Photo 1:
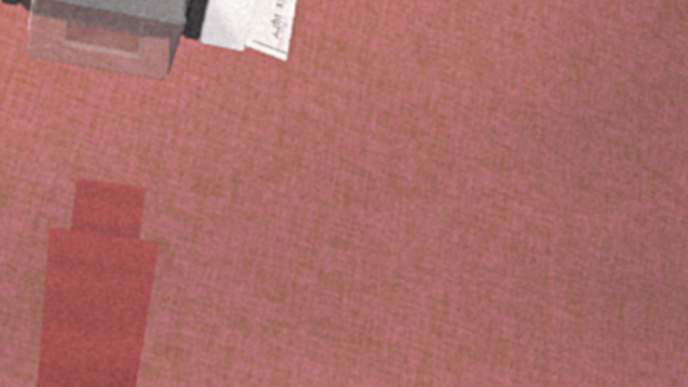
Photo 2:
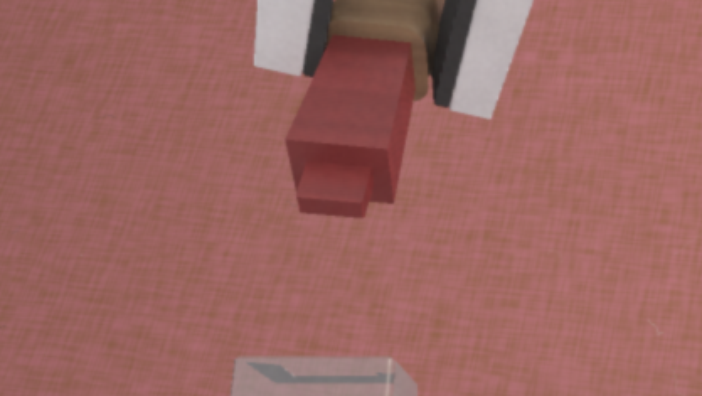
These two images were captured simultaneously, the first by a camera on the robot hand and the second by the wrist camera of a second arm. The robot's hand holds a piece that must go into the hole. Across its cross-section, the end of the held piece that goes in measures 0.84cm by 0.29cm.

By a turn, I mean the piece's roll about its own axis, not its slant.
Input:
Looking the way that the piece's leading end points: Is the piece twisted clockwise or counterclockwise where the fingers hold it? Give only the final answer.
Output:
clockwise
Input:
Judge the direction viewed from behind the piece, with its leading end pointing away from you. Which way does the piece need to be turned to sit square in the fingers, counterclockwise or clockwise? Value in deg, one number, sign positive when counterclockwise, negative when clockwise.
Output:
+16
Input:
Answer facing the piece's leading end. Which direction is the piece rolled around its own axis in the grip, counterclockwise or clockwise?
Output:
counterclockwise
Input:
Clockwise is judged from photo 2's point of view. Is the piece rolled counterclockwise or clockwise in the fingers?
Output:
counterclockwise
